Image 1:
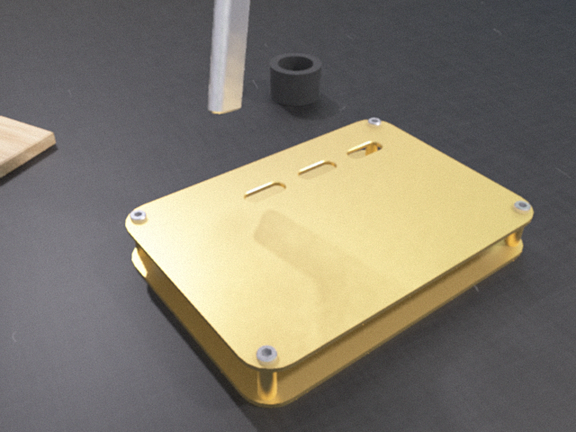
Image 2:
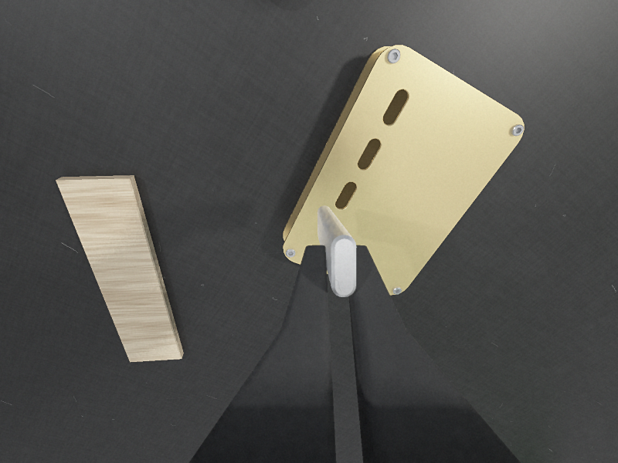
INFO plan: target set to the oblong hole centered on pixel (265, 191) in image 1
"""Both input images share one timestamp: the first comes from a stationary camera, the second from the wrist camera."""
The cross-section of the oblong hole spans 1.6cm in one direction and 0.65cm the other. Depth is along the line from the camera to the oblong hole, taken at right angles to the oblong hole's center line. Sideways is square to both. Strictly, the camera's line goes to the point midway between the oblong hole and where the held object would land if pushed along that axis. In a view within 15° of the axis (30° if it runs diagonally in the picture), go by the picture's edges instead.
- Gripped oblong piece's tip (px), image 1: (224, 110)
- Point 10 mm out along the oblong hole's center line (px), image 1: (264, 167)
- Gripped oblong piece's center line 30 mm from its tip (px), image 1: (231, 13)
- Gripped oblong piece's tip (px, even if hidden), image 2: (324, 223)
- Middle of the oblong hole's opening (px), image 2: (346, 196)
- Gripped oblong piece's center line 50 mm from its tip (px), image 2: (338, 253)
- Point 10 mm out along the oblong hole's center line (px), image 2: (349, 204)
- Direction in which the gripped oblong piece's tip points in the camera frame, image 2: [-0.03, -0.19, 0.98]
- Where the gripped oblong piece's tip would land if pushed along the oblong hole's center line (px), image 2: (317, 197)
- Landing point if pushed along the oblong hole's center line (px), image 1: (228, 181)
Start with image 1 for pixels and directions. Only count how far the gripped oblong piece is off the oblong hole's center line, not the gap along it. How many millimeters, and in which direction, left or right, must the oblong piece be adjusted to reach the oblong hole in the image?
13 mm, right
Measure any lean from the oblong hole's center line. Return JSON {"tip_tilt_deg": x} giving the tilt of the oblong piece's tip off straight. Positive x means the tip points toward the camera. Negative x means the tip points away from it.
{"tip_tilt_deg": 17}
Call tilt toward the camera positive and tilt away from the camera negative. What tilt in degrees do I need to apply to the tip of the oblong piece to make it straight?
-17°
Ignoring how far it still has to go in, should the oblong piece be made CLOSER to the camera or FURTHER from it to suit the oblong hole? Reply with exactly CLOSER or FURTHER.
CLOSER
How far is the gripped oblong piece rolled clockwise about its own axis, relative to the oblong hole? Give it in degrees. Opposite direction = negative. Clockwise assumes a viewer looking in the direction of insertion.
-26
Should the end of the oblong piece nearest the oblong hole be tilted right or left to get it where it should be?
right
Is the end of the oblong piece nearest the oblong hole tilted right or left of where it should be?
left
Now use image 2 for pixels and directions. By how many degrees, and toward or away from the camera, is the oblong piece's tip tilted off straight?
18 degrees, away from the camera.
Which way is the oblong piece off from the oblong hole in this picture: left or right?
left
